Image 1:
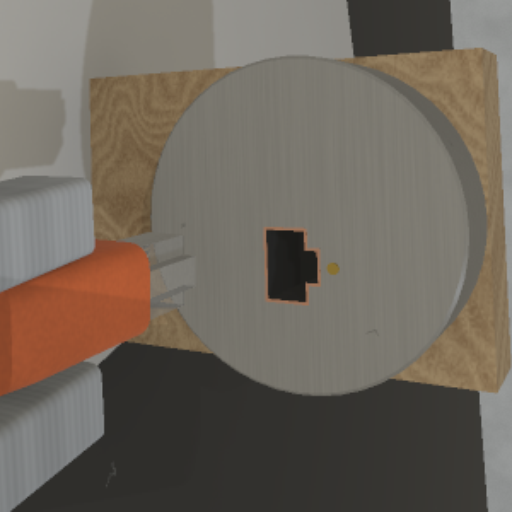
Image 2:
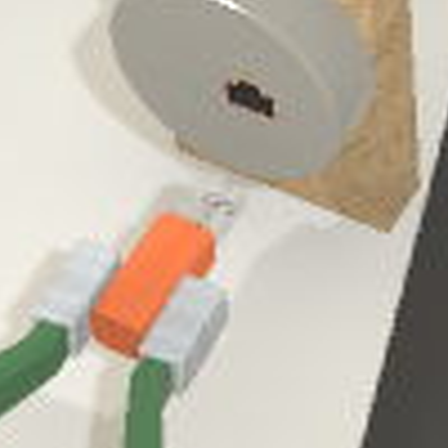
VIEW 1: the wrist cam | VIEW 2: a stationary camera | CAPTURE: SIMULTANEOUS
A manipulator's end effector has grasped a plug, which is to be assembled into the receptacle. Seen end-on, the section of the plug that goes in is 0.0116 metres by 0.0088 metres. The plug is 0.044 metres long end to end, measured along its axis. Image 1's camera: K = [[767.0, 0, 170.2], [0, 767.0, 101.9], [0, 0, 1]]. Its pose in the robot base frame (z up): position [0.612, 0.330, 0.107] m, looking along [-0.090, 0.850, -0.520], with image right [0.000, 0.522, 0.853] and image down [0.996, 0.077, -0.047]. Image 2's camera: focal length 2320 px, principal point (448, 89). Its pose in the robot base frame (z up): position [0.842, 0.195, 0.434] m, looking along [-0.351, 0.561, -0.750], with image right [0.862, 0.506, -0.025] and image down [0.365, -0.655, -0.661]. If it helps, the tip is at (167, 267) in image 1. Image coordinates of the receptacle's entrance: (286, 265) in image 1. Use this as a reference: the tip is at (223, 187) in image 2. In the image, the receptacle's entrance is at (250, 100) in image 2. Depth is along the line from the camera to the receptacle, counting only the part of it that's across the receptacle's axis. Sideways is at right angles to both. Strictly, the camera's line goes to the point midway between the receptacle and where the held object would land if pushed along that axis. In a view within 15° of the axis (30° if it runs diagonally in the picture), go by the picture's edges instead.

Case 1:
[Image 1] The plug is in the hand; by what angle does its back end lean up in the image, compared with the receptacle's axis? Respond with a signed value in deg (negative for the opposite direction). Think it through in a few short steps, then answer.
Tip at (167, 267)
30 mm back along its center line: (51, 308)
If it were straight, that would be at (50, 303)
The difference has a component of 4.8 px down in the image
At about 7.57 px/mm, that's 4.8 / 7.57 = 0.6 mm
Its back end leans asin(0.6 / 30) = 1° that way, so its tip points up in the image
=> -1
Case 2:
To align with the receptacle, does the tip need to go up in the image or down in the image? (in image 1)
Down
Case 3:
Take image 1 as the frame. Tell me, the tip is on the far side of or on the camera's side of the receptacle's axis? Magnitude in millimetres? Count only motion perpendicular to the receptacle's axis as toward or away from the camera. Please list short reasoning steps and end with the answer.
Image 1: tip at (167, 267), receptacle at (286, 265)
Image 2: tip at (223, 187), receptacle at (250, 100)
Let g be the gap along the axis, d the offset away from image 1's camera, and s the offset downward in image 1
s ≈ -6.1 mm
In image 1 it looks 18.5 mm out along the axis: 0.42 g + 0.91 d + 0.05 s = 18.5
In image 2 it looks 18.9 mm out along the axis: 0.85 g + 0.36 d - 0.4 s = 18.9
Solving: g = 13.2 mm, d = 14.6 mm
=> Far side, 14.6 mm
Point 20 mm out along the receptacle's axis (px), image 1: (233, 286)
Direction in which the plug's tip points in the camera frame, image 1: [0.52, 0.00, 0.85]
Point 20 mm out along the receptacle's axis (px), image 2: (202, 163)
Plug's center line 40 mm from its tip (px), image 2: (128, 321)
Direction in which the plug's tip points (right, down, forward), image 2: [0.44, -0.68, 0.59]
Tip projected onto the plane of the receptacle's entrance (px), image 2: (253, 145)
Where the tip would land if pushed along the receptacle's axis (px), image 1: (205, 256)
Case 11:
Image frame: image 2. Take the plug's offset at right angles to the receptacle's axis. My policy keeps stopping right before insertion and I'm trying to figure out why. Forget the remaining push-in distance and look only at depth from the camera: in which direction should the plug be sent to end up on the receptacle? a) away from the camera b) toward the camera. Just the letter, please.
b
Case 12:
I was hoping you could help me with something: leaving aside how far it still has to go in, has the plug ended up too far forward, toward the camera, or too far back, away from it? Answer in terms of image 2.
back
